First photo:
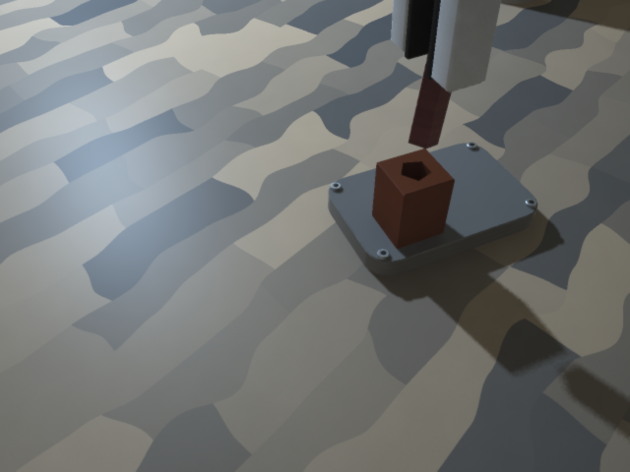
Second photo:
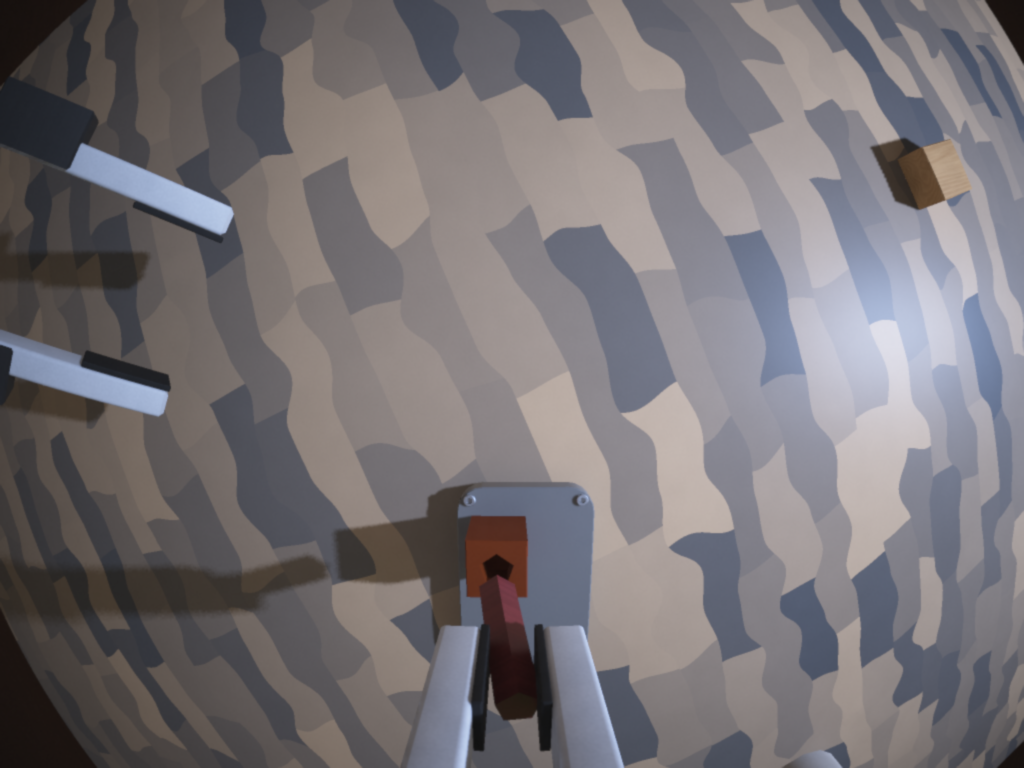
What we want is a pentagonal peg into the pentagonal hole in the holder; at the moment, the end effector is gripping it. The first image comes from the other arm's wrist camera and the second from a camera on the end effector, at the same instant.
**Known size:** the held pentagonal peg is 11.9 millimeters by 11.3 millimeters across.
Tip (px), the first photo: (421, 141)
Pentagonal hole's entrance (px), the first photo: (415, 170)
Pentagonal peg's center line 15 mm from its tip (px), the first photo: (430, 104)
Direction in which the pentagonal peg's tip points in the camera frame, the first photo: [-0.11, 0.81, 0.57]
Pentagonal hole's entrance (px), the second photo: (496, 570)
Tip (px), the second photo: (496, 589)
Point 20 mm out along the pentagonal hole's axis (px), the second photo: (494, 594)
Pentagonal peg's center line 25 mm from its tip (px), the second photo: (505, 638)
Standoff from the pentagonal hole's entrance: 13.5 mm
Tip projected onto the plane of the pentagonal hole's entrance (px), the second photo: (498, 573)
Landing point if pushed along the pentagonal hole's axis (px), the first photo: (417, 168)
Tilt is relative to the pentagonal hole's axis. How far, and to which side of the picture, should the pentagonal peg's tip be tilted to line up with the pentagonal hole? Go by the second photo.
8° to the right
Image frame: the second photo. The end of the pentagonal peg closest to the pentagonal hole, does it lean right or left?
It leans left.
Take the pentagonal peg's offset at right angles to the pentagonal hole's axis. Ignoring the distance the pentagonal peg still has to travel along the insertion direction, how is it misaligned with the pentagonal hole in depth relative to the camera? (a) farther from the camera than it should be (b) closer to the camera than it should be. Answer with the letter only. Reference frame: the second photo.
a
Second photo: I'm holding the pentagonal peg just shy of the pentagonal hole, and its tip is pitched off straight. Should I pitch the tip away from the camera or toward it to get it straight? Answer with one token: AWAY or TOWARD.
AWAY
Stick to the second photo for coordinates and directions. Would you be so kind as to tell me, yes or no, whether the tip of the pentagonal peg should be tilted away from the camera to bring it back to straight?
Yes
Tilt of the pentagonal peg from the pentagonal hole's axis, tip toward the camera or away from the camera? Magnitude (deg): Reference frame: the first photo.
12° toward
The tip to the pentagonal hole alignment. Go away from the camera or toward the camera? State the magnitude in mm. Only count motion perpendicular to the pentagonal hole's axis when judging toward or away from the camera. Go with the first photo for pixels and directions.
1.2 mm toward
